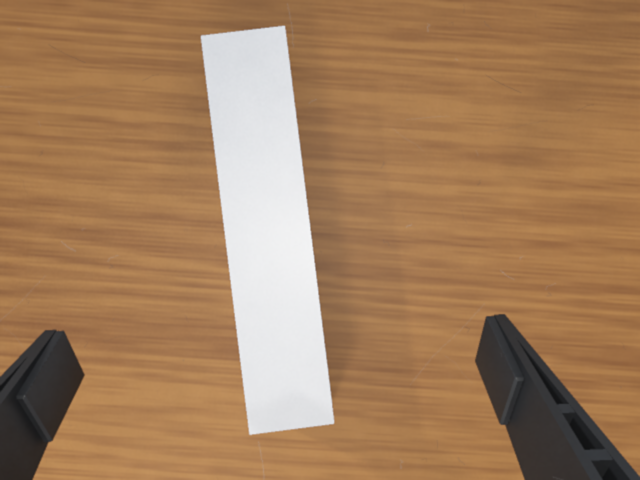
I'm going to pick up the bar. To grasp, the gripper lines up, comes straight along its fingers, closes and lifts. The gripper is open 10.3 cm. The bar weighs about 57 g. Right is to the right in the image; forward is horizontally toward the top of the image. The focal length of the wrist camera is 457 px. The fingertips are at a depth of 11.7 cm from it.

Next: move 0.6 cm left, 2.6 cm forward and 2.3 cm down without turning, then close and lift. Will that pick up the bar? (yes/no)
no
